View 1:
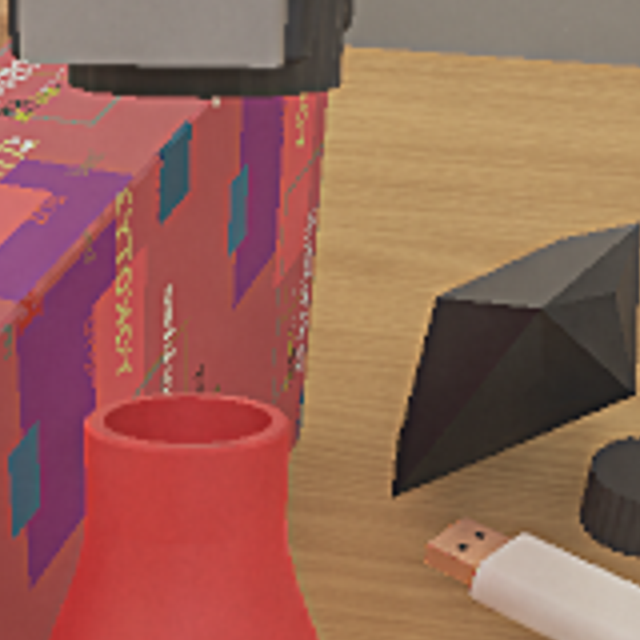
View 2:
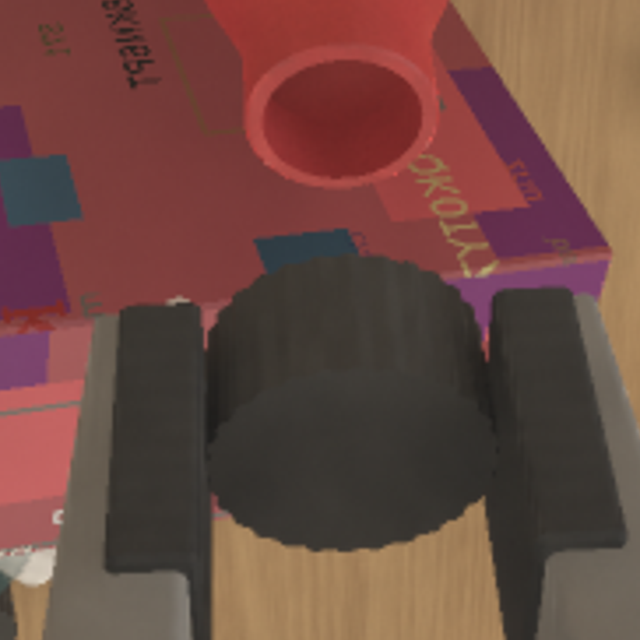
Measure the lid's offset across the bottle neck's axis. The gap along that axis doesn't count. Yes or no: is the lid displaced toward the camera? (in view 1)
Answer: No
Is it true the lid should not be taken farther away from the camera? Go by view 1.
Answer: Yes
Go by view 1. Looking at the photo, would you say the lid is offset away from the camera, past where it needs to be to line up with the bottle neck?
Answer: Yes
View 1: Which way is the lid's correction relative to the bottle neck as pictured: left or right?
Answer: Left
